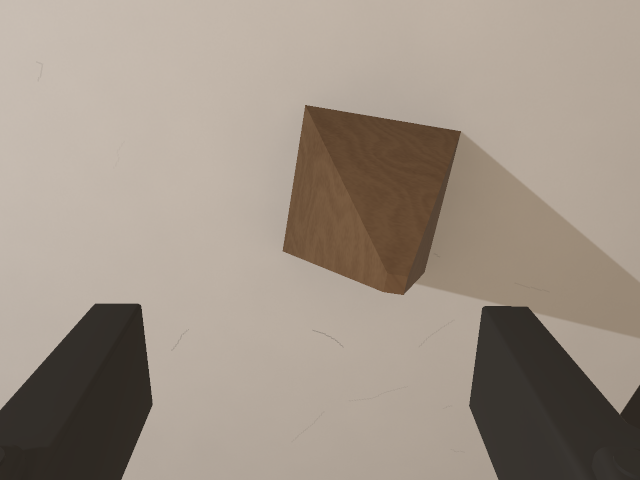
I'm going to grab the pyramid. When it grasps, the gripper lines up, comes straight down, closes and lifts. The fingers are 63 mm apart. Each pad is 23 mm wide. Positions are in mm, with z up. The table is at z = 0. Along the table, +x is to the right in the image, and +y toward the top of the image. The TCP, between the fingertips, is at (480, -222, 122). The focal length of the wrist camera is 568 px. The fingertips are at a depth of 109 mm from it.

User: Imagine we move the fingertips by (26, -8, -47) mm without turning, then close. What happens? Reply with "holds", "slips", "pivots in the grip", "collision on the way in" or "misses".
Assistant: holds

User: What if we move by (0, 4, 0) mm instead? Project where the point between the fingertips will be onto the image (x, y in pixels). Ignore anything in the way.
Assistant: (311, 339)
